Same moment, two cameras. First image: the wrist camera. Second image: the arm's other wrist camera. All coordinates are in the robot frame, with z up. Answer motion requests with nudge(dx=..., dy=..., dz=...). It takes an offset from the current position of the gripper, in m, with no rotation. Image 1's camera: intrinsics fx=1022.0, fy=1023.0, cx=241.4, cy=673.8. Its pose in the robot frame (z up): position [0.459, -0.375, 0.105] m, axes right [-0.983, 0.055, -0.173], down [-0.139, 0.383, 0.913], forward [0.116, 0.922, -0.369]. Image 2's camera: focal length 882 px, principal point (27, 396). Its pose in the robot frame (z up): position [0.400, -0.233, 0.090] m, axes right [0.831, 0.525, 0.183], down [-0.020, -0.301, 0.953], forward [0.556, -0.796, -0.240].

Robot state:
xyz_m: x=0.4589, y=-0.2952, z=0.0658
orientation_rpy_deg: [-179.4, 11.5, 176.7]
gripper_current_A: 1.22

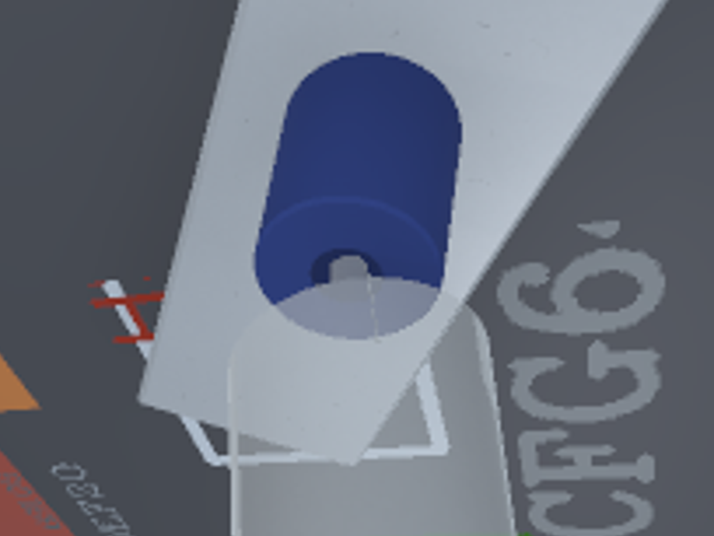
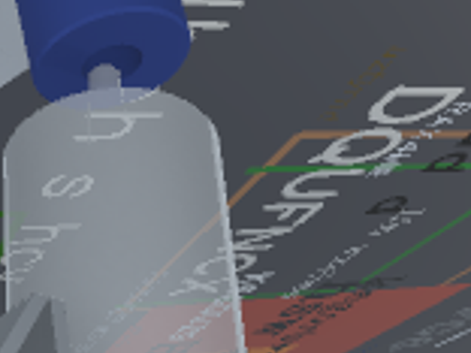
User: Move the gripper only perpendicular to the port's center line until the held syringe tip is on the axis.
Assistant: nudge(dx=0.0002, dy=0.0015, dz=0.0000)
